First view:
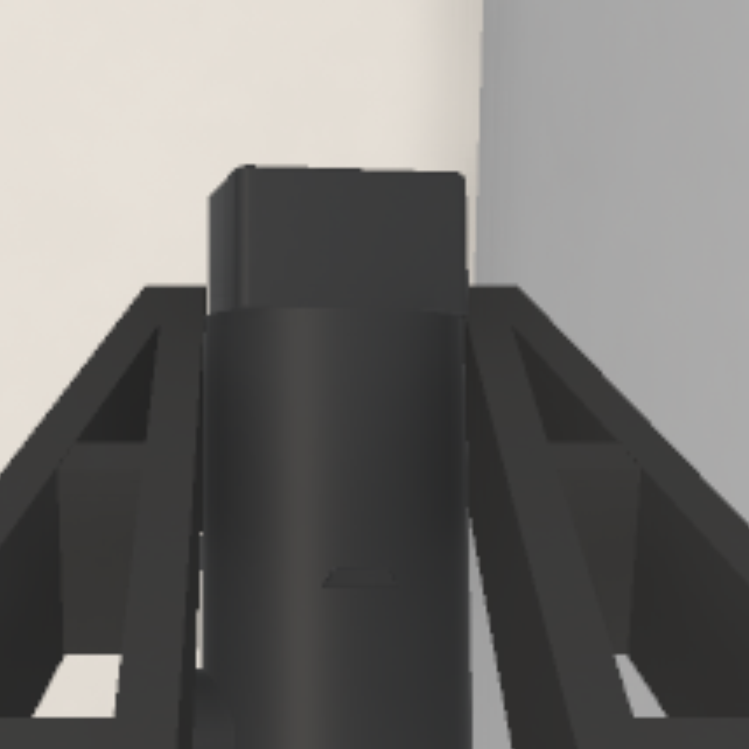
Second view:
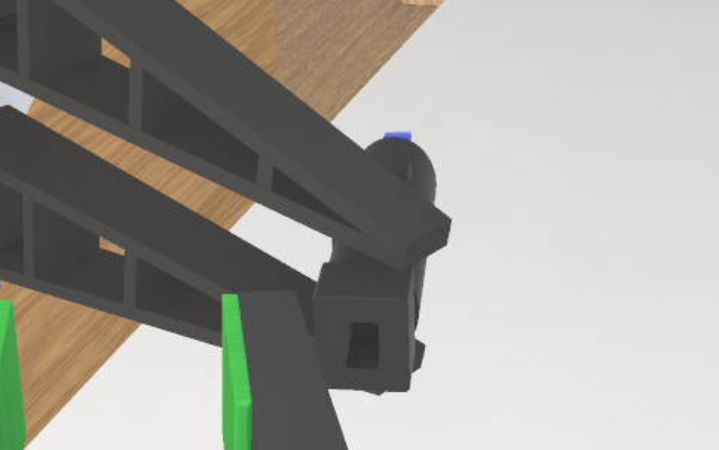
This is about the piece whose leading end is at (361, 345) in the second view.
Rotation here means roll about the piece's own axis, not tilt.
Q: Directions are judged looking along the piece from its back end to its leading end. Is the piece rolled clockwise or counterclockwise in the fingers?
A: clockwise
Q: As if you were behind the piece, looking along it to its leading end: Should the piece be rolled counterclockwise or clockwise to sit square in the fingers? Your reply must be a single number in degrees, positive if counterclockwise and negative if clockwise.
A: 10
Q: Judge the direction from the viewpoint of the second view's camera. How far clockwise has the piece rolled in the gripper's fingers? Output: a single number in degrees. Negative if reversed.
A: -10
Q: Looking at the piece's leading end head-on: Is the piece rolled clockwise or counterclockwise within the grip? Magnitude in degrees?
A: 10° counterclockwise
